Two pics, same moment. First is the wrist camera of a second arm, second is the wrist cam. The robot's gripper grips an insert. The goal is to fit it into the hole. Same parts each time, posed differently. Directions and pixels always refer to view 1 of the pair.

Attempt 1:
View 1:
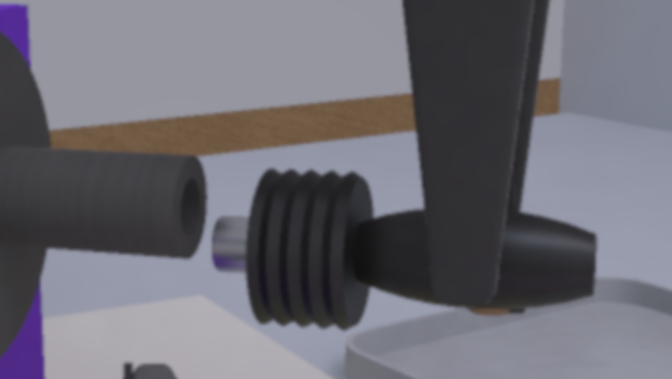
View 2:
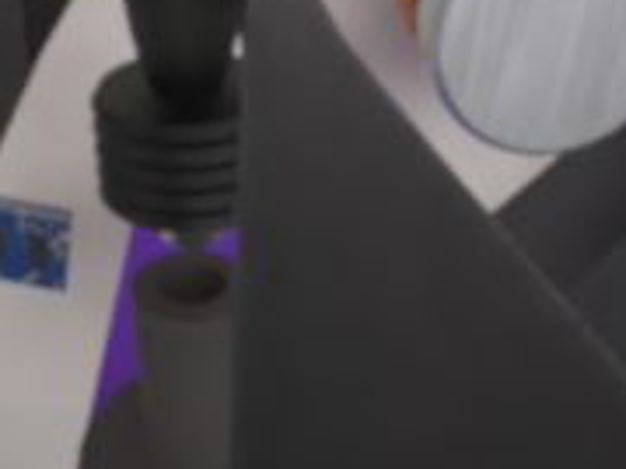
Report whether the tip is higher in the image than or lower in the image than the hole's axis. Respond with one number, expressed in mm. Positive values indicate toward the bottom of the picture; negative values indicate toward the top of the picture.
6.1
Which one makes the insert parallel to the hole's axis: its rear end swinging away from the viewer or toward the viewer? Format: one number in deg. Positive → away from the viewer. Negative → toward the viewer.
0
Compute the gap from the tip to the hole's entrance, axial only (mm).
5.5 mm

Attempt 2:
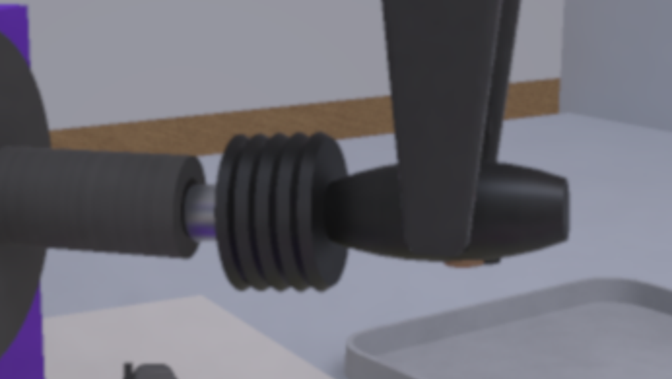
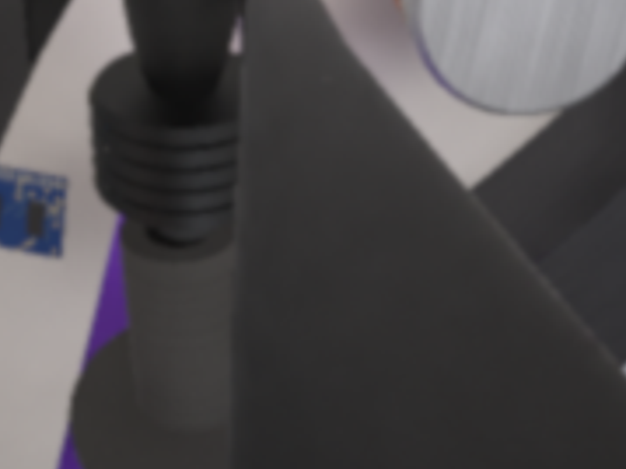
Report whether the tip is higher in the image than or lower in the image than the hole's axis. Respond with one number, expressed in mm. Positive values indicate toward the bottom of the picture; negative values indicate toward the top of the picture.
1.0
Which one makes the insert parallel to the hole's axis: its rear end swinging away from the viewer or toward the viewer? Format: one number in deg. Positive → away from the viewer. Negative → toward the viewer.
3
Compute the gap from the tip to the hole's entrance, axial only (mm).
1.1 mm

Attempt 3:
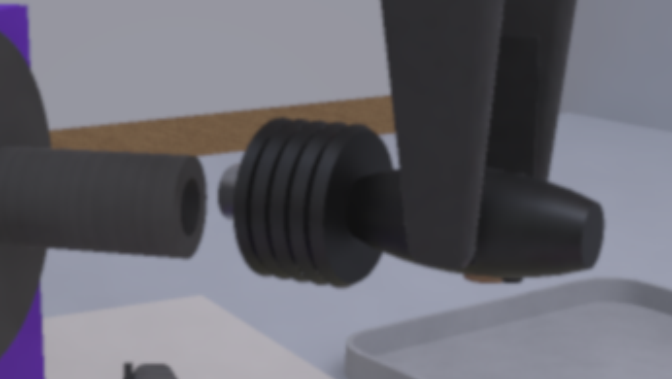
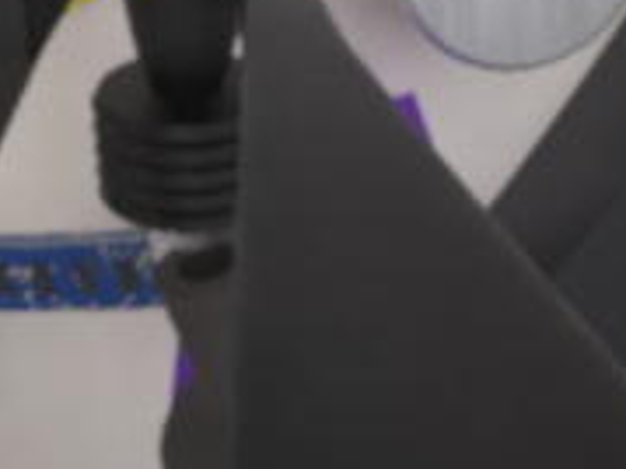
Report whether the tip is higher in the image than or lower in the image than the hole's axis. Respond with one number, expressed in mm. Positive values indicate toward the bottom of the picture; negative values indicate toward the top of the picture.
-3.1
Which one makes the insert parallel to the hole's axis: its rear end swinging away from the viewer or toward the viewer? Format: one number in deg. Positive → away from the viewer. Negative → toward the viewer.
15
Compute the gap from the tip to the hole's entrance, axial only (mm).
8.1 mm

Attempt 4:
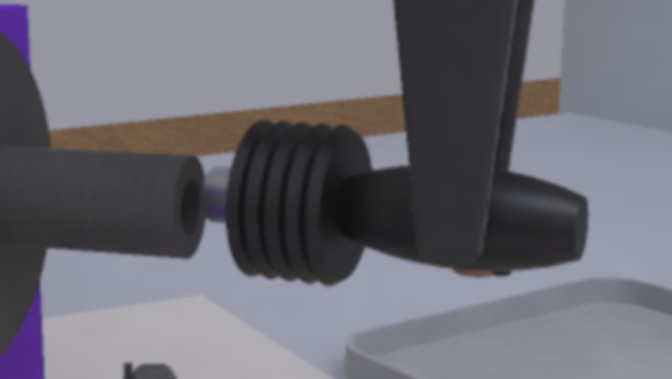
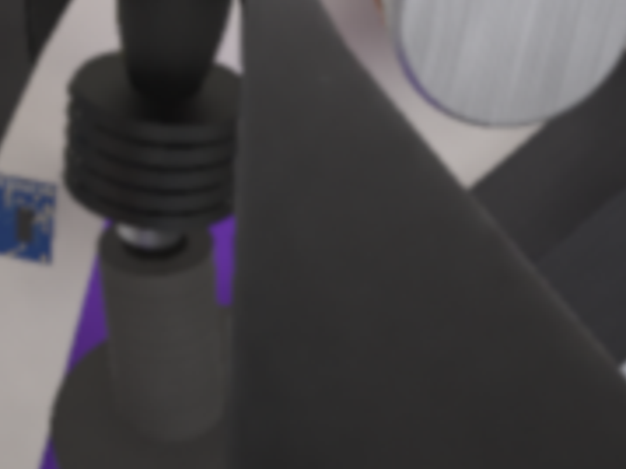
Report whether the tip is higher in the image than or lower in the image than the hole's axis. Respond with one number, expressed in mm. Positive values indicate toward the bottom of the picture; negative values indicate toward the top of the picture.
-2.6
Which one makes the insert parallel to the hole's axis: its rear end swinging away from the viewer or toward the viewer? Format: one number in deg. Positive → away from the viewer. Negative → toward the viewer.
8
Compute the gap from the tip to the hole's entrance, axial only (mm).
4.3 mm

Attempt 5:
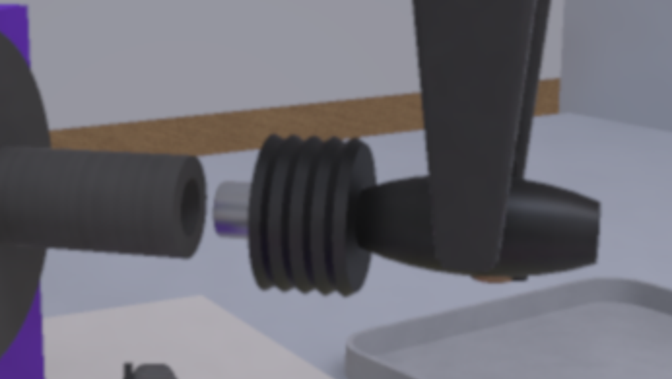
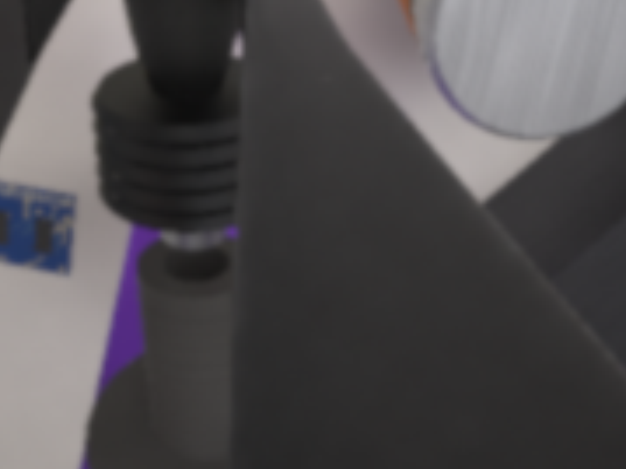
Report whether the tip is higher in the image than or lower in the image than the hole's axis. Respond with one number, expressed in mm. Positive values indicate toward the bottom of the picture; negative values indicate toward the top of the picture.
0.0
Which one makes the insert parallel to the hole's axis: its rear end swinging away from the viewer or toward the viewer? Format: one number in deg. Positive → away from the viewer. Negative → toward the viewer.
0
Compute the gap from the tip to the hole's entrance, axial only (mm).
5.8 mm
